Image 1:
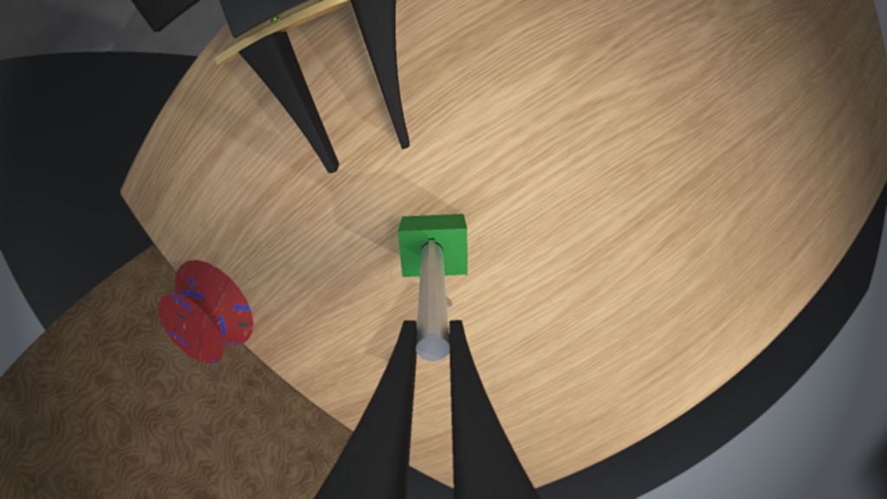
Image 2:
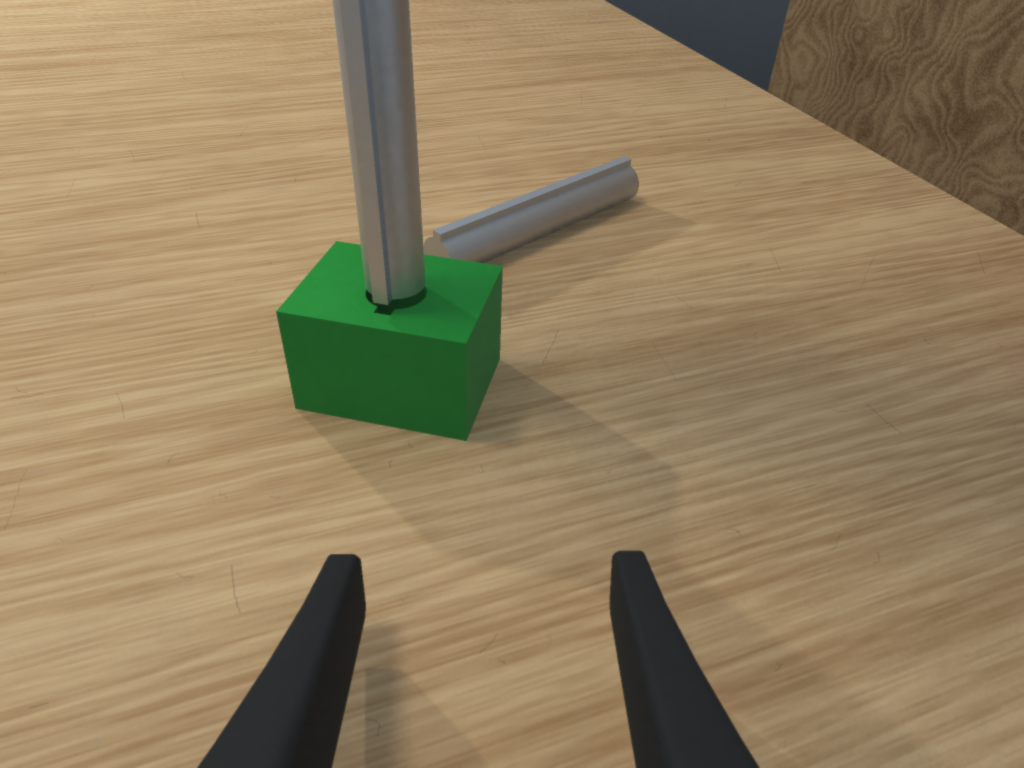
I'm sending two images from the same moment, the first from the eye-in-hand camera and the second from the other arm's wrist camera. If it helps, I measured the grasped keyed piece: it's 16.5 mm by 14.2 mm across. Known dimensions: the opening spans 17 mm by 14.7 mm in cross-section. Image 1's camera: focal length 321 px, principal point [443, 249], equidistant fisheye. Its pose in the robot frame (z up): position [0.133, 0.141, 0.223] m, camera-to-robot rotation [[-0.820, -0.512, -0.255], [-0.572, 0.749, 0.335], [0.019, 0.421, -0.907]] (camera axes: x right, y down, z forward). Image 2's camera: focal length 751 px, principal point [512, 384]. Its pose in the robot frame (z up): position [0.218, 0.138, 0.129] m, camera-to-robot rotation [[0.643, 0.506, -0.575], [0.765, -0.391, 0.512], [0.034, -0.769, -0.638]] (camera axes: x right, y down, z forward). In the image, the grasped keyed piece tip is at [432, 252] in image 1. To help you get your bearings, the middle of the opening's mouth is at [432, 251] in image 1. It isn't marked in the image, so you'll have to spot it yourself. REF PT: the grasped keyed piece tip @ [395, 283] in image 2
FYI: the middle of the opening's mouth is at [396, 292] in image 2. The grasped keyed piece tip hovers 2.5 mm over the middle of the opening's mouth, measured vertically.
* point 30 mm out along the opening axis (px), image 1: [431, 273]
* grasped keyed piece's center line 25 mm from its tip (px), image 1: [432, 271]
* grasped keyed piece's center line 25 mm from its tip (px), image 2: [387, 184]
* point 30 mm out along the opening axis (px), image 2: [387, 174]
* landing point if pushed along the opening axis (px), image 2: [396, 292]
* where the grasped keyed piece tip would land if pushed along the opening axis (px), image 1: [432, 251]
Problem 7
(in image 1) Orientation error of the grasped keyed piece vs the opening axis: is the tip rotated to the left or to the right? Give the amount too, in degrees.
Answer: left, 1°
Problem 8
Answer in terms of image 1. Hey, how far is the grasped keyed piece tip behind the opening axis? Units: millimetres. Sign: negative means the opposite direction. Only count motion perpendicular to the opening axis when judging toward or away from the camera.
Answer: 0
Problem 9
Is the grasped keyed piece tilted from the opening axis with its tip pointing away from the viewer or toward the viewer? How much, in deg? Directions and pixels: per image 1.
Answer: toward, 1°
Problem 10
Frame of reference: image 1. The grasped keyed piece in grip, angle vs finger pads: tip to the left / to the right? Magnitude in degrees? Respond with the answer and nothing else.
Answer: left, 2°
